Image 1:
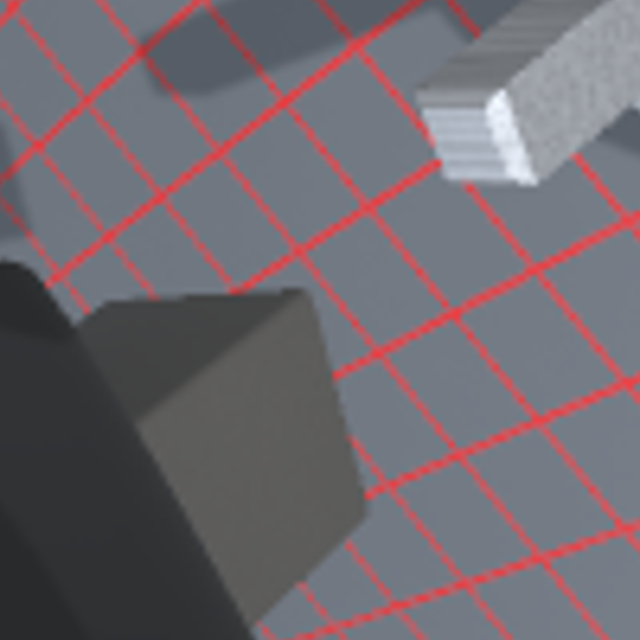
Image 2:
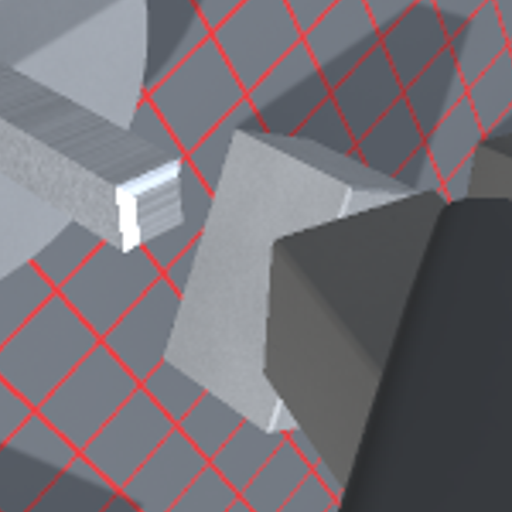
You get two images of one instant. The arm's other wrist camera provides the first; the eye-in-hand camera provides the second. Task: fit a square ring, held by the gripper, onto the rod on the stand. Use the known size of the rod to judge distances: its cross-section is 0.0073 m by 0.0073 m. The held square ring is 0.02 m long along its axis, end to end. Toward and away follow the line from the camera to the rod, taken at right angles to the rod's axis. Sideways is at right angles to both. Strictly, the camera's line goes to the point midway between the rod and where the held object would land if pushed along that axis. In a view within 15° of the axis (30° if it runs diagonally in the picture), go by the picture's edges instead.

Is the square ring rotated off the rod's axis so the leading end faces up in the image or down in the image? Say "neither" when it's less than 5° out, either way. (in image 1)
neither
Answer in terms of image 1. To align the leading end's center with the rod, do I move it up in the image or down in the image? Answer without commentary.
up
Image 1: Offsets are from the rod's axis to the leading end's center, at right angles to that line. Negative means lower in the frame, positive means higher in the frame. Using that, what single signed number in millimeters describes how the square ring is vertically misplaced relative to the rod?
-3 mm
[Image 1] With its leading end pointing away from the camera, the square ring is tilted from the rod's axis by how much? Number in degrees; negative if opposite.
17
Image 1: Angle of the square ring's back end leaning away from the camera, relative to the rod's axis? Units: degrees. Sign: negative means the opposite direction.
-17
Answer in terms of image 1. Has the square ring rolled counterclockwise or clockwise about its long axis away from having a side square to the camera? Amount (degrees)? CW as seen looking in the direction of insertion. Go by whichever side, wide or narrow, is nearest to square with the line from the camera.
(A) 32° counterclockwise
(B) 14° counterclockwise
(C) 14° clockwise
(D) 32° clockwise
D
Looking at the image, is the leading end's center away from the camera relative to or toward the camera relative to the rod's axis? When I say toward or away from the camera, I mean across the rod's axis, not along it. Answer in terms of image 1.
away
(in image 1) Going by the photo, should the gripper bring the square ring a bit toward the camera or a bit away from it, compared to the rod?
A bit toward the camera, 2 mm.
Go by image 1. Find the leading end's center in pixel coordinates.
(235, 405)
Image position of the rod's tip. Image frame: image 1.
(464, 143)
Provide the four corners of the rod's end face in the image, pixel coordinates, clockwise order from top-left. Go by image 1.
(421, 109), (484, 108), (509, 178), (446, 177)
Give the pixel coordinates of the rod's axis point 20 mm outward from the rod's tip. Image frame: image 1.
(270, 303)
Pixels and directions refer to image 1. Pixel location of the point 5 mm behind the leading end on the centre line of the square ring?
(193, 440)
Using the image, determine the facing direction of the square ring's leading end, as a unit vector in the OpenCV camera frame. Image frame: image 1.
[0.64, -0.37, 0.67]
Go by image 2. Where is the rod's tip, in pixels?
(158, 209)
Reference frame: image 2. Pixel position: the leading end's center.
(347, 281)
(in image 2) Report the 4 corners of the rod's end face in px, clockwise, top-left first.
(133, 196), (178, 175), (182, 221), (139, 243)
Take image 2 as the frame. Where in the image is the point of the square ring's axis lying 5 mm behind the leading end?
(380, 321)
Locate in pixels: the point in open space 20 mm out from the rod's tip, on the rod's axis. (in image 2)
(302, 294)
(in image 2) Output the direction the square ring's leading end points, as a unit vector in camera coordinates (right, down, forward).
[-0.53, -0.53, 0.66]
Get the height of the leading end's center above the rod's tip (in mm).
25 mm
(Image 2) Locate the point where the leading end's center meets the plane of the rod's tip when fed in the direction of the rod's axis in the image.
(155, 172)
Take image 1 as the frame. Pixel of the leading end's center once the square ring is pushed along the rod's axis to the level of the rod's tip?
(483, 196)
